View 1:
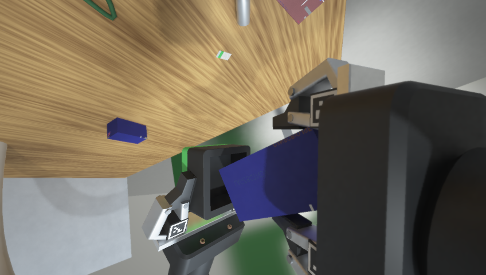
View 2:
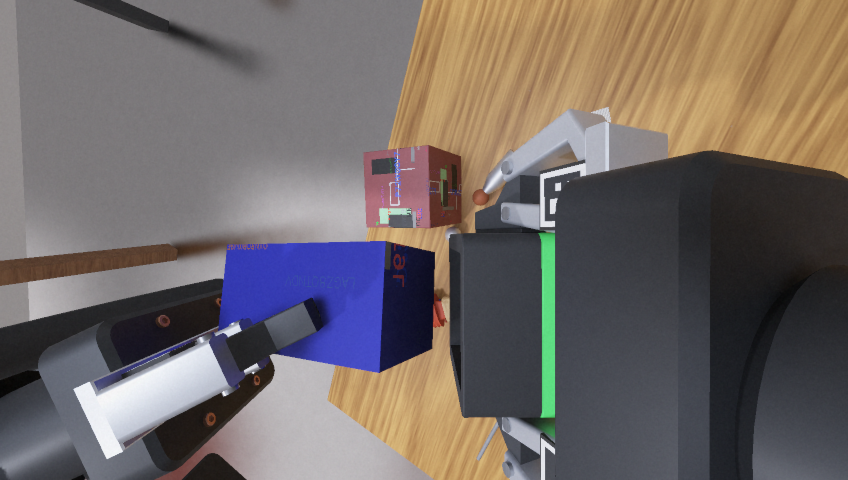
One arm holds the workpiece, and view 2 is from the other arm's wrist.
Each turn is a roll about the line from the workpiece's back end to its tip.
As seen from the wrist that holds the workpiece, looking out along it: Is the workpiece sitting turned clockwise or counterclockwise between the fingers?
counterclockwise
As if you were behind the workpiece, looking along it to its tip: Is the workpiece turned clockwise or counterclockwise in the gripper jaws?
counterclockwise
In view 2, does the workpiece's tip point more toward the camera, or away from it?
toward
